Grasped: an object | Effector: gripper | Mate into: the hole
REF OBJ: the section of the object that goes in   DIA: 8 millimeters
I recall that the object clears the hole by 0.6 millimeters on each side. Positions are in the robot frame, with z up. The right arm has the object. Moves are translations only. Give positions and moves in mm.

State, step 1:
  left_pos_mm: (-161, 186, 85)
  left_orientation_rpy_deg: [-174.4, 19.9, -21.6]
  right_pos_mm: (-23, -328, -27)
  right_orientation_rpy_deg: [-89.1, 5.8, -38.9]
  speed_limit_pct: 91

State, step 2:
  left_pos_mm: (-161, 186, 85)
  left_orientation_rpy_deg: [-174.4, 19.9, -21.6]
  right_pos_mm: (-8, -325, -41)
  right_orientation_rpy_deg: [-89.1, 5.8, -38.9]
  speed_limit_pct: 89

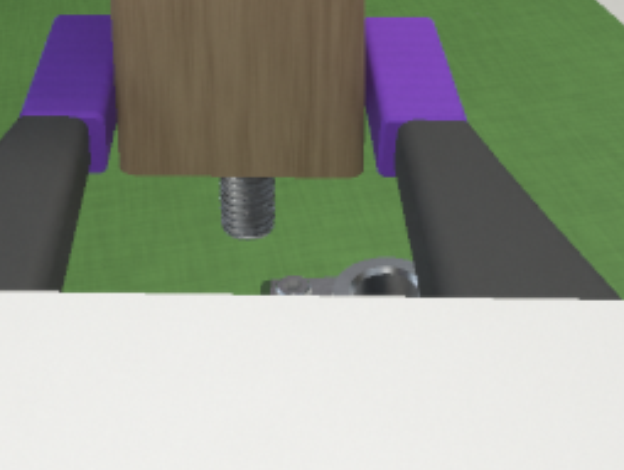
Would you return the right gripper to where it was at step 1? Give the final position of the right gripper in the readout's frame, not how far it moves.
(-23, -328, -27)
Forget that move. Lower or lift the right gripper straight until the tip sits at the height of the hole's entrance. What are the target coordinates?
(-8, -325, -51)
